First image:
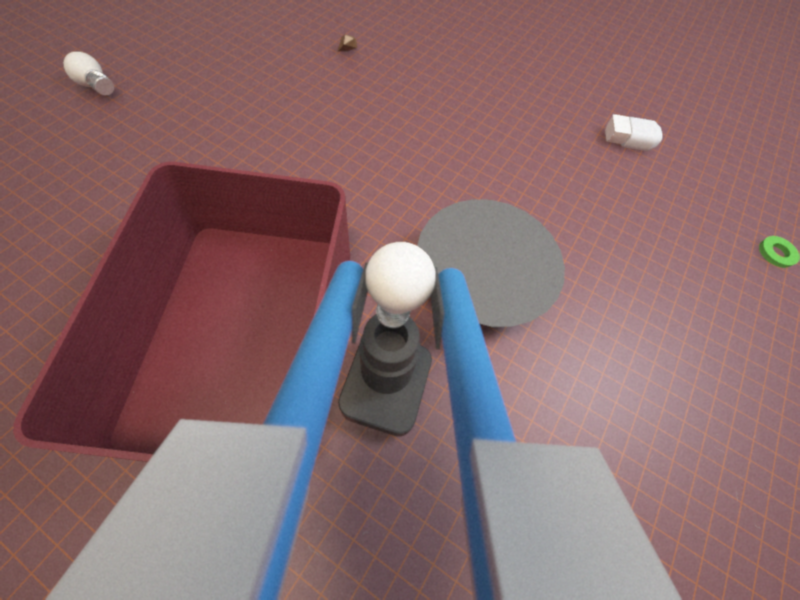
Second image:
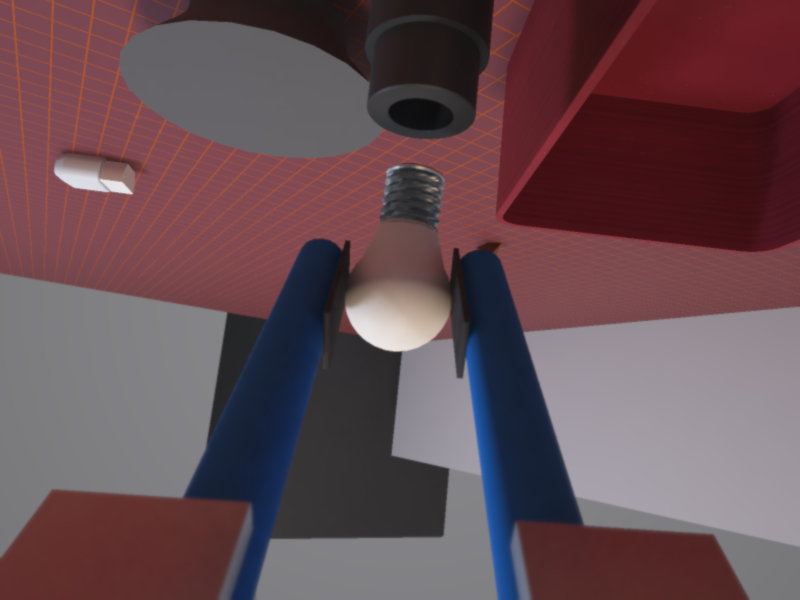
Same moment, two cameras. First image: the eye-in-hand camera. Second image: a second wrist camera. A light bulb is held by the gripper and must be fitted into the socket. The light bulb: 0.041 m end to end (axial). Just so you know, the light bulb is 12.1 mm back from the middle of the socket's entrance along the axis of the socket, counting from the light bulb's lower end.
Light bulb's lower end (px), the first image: x=392, y=312
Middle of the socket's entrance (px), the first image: x=391, y=335
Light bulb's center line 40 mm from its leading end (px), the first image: x=404, y=260
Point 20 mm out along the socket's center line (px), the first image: x=393, y=316
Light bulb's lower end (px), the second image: x=416, y=174
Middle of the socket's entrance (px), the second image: x=420, y=115
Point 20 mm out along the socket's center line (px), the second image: x=412, y=198
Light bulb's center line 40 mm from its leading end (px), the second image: x=391, y=344
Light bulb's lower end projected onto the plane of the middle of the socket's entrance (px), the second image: x=421, y=126
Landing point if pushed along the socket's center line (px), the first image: x=391, y=324
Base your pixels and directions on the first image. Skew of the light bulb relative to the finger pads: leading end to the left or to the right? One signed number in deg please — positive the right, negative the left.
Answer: -4
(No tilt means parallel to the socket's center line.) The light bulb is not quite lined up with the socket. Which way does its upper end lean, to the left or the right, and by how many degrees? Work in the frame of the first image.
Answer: To the right, 2°
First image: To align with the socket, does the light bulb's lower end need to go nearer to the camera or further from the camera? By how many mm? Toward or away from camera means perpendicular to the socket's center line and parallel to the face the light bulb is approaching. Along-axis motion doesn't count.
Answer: Nearer, 5 mm
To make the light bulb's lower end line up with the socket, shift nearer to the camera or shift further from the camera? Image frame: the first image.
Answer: Nearer
